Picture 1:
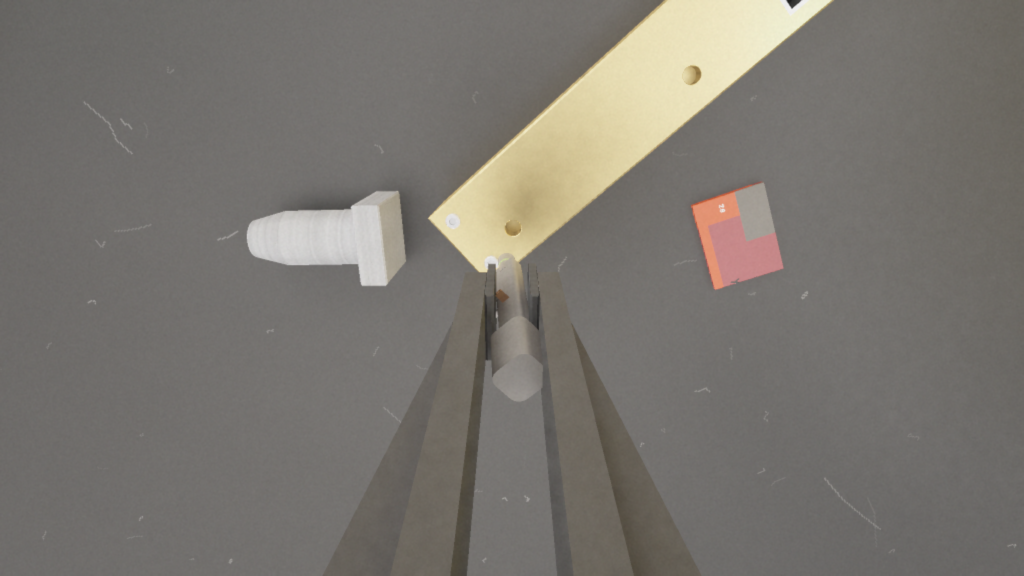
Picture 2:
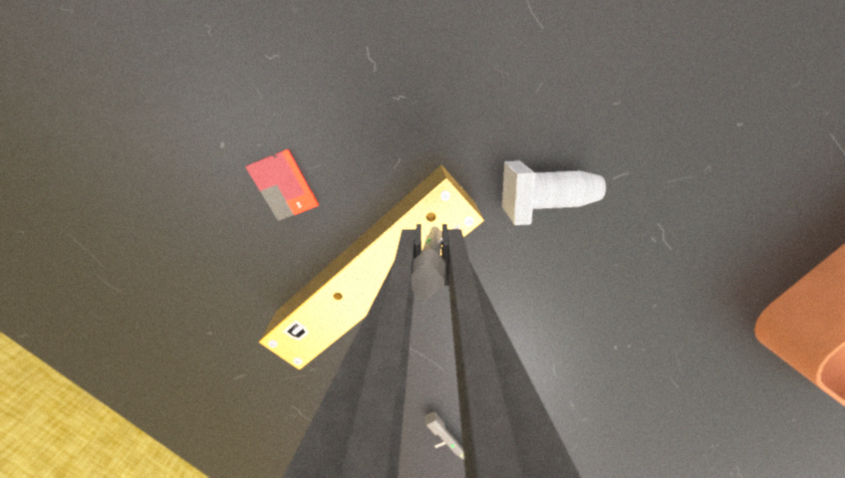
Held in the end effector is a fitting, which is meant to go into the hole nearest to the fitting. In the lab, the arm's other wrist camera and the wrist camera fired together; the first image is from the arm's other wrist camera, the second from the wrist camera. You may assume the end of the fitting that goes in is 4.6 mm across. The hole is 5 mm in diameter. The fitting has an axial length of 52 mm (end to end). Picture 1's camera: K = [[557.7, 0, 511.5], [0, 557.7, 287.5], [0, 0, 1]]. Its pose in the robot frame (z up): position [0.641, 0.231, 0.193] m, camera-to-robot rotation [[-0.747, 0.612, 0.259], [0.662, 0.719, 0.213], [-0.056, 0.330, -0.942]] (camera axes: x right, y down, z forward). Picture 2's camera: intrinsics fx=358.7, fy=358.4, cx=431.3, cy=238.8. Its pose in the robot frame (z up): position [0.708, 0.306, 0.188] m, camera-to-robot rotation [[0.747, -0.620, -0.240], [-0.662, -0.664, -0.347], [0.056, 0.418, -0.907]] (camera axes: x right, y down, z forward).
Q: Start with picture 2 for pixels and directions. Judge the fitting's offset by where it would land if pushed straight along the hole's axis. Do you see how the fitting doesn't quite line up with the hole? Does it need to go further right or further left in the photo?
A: It needs to go further left.

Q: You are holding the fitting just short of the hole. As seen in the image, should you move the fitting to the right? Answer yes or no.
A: No

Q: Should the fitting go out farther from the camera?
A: Yes

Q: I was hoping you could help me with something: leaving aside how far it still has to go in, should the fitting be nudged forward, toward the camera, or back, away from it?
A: back

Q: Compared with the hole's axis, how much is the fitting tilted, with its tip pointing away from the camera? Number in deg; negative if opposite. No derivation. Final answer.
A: 9

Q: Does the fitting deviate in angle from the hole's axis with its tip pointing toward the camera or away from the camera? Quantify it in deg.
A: 9° away

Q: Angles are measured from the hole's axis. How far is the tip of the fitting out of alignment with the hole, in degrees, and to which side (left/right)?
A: 6 degrees, right

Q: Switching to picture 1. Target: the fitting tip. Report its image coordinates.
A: (506, 260)

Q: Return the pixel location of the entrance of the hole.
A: (513, 228)

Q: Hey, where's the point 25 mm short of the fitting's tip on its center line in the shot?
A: (512, 306)

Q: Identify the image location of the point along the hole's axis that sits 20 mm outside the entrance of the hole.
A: (509, 245)

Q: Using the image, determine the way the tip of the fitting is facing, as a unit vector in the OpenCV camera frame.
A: [-0.06, -0.45, 0.89]

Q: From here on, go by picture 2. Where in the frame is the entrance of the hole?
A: (431, 217)

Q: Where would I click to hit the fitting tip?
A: (435, 231)

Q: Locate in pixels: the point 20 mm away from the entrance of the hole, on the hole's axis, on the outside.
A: (433, 234)

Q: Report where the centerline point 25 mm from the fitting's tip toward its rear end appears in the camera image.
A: (431, 250)

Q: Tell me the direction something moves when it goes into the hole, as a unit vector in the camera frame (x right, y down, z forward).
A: [-0.06, -0.42, 0.91]

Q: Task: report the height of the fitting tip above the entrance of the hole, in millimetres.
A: 24.0

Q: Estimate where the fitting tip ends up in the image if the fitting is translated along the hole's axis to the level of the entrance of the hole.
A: (431, 211)

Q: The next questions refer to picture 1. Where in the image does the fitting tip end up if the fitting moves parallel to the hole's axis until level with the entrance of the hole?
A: (511, 238)

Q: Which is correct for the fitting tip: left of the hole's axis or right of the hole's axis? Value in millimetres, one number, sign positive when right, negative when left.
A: -0.4

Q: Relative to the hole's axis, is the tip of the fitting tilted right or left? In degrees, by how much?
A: 7° left

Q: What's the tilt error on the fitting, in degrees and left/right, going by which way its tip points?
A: 7° left
